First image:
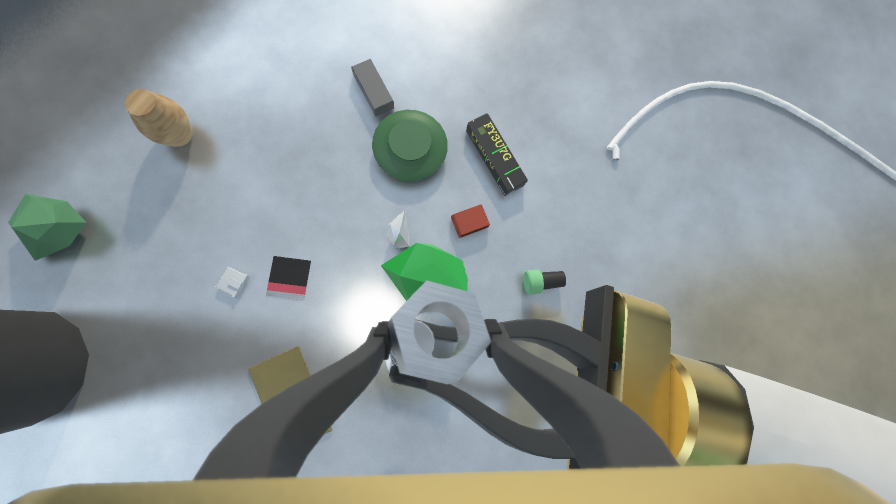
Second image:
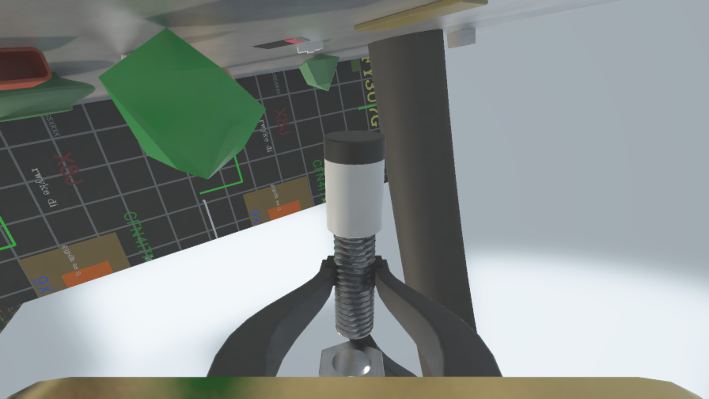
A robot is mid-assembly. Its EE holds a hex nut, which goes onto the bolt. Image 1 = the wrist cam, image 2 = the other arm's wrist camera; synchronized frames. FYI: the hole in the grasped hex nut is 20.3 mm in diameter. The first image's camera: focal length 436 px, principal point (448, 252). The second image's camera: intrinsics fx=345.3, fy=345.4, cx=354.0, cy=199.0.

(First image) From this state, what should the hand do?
Swing the hex nut's rear end 7 degrees to the left, pivoting on its leading end. Move the hex nut 0.76 cm to the left. Then guide it straight on.
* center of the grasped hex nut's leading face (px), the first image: (432, 336)
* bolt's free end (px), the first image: (411, 342)
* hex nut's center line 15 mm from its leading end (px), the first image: (440, 330)
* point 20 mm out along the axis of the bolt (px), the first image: (413, 334)
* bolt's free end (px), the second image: (354, 326)
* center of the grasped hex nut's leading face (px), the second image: (351, 362)
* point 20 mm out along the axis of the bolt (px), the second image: (354, 356)
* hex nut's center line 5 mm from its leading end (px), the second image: (351, 370)
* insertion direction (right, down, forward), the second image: [0.00, -0.94, -0.35]
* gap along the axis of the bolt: 1.63 cm
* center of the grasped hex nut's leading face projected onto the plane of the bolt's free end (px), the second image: (351, 336)
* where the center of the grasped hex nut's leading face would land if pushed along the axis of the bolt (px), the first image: (429, 342)
